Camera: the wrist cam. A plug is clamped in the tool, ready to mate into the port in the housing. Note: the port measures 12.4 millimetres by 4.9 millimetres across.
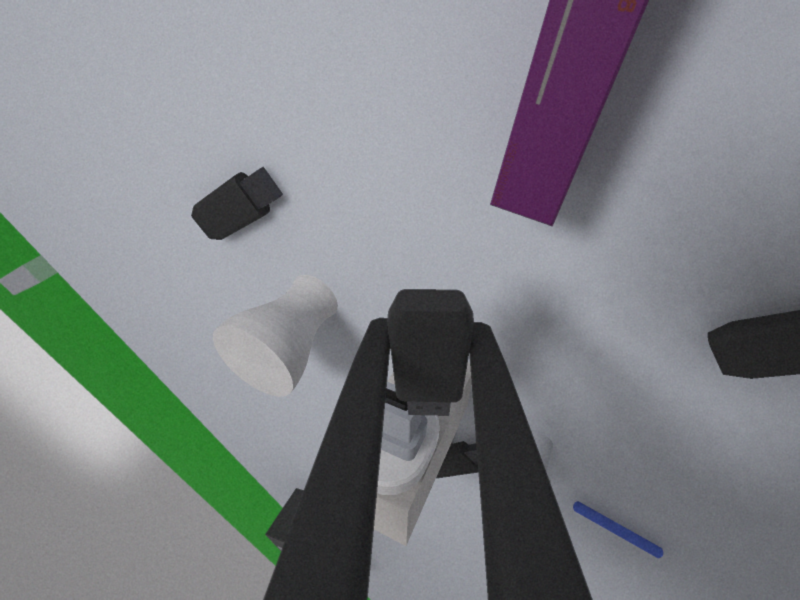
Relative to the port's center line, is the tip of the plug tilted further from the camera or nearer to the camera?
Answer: further

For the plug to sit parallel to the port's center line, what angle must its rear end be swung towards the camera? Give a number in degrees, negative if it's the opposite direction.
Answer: -10

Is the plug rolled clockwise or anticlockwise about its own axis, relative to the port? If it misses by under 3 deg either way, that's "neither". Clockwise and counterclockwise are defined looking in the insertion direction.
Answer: anticlockwise

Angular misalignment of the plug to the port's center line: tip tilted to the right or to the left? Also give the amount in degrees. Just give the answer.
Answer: 3 deg right

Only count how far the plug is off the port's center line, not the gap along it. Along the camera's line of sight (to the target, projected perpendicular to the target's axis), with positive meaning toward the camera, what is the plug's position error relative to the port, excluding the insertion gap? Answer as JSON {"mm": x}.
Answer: {"mm": 3.7}

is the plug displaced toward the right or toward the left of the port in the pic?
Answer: toward the right
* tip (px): [428, 408]
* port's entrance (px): [391, 397]
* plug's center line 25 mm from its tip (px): [429, 367]
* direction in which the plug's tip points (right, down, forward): [0.04, 0.60, 0.80]
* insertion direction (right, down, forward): [-0.02, 0.74, 0.68]
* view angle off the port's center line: 35 deg

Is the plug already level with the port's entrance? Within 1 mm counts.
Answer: yes
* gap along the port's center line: 0.8 mm
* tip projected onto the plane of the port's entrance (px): [428, 409]
